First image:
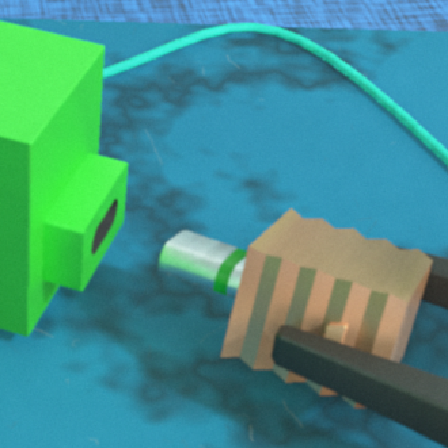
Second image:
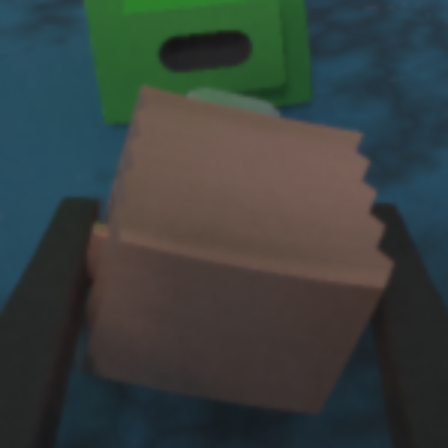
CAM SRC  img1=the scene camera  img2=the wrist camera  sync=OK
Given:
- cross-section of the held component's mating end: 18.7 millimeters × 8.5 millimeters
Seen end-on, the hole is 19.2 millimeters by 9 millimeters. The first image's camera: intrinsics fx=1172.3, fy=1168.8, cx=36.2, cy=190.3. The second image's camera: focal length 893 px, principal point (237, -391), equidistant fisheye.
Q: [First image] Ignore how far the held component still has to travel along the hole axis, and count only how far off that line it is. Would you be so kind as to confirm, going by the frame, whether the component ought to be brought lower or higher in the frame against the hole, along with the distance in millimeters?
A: Higher, 1.1 mm

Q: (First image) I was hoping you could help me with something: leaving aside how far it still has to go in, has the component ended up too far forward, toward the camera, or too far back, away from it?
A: back

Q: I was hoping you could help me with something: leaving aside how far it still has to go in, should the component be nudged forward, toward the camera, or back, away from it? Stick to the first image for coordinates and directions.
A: forward

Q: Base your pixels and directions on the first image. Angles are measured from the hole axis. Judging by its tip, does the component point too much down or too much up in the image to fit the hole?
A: up

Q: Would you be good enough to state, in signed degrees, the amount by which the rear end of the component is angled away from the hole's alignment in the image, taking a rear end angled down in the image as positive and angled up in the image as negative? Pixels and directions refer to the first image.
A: +3°

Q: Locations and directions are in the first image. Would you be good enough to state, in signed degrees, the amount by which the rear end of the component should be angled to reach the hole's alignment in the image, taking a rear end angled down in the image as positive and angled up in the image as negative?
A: -3°

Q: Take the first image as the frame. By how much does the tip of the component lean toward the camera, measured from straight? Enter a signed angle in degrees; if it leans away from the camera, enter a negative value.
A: -5°
